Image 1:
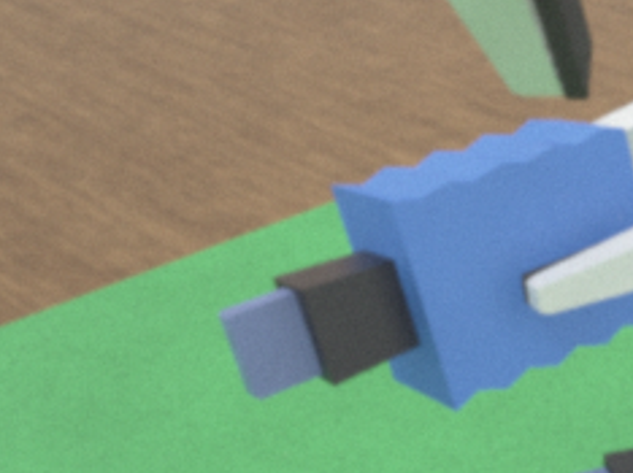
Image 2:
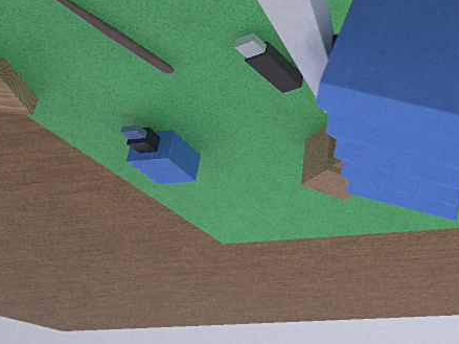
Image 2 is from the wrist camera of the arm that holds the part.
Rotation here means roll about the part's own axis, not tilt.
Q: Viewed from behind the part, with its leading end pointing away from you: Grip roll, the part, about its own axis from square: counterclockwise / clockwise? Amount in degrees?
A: Clockwise, 15 deg
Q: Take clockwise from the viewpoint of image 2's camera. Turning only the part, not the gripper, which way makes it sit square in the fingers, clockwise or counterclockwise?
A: Counterclockwise
